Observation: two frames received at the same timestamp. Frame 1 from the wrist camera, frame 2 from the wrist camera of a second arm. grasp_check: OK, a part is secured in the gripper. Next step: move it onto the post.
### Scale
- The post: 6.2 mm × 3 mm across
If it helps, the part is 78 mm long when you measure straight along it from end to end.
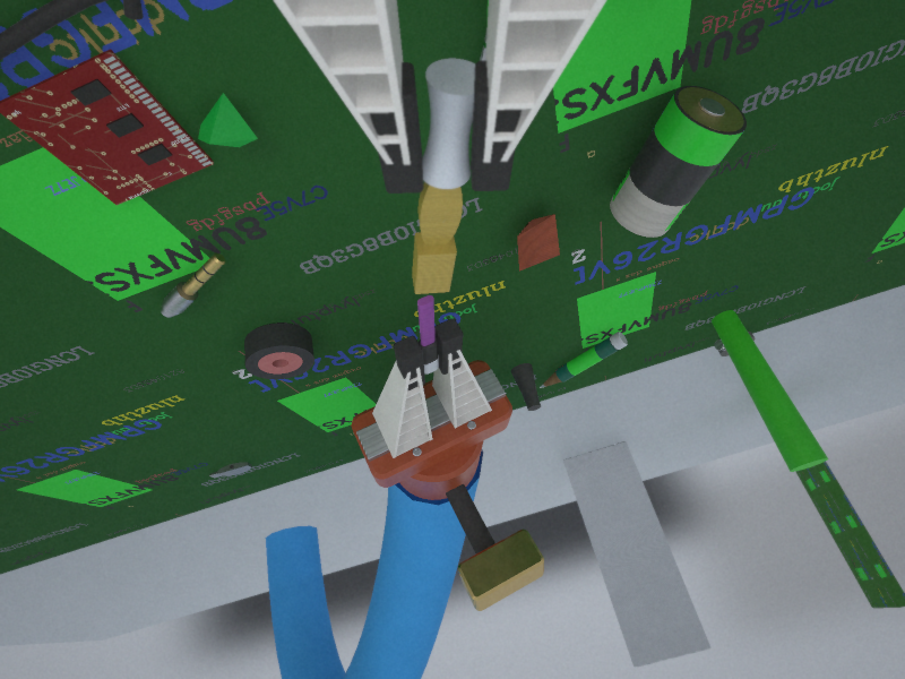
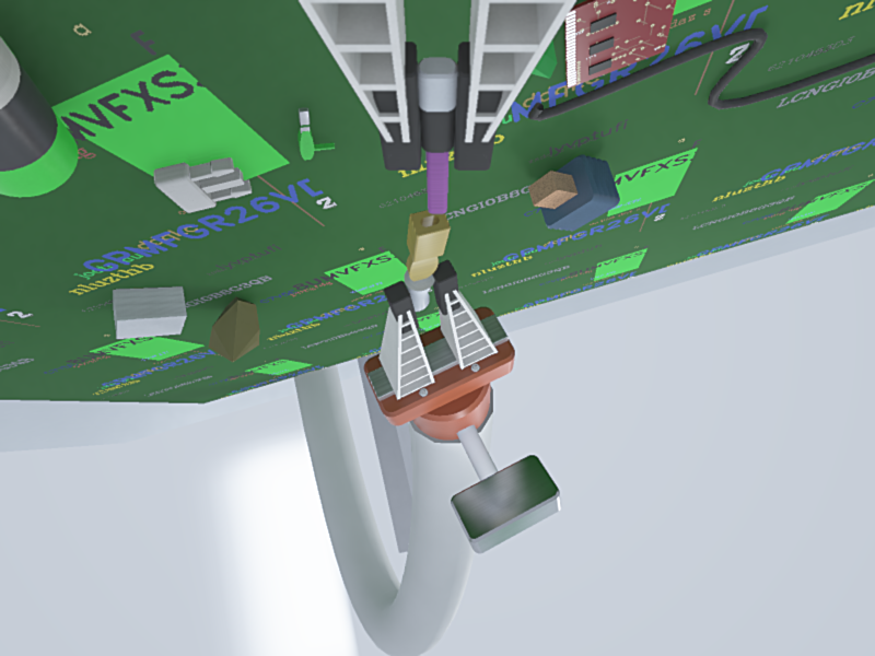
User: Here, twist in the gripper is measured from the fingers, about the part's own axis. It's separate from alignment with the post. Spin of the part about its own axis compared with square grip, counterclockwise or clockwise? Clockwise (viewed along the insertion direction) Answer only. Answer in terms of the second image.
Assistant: counterclockwise
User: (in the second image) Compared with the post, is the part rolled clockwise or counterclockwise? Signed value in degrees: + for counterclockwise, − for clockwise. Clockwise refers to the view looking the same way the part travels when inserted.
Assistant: -18
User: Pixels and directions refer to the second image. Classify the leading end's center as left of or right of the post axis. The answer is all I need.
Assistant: left
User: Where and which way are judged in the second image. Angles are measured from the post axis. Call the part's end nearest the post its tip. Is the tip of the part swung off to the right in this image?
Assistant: Yes.
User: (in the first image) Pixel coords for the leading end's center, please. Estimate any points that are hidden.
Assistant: x=430, y=282
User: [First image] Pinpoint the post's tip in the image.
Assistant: x=425, y=300
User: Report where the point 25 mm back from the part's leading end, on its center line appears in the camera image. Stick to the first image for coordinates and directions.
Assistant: x=436, y=235
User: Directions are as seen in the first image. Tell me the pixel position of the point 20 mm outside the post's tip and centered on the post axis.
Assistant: x=423, y=268
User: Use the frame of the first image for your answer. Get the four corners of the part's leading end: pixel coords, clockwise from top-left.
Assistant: x=411, y=273, x=446, y=271, x=449, y=292, x=414, y=294
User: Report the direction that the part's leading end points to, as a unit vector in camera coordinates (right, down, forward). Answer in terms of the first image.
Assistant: [-0.11, 0.49, 0.87]
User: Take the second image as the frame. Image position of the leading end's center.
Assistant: x=430, y=221
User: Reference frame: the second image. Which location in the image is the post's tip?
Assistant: x=437, y=209
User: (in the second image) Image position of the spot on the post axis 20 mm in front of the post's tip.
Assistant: x=437, y=237
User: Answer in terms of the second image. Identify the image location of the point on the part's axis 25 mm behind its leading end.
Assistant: x=424, y=252
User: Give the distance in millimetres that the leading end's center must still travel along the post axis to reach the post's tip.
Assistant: 9.0 mm
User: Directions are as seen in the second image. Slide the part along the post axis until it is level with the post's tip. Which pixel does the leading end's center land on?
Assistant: x=429, y=207
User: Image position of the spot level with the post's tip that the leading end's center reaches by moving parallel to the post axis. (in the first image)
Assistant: x=431, y=296
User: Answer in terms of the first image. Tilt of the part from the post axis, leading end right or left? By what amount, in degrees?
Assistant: 5° left
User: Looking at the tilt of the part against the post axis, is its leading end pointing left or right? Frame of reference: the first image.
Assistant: left
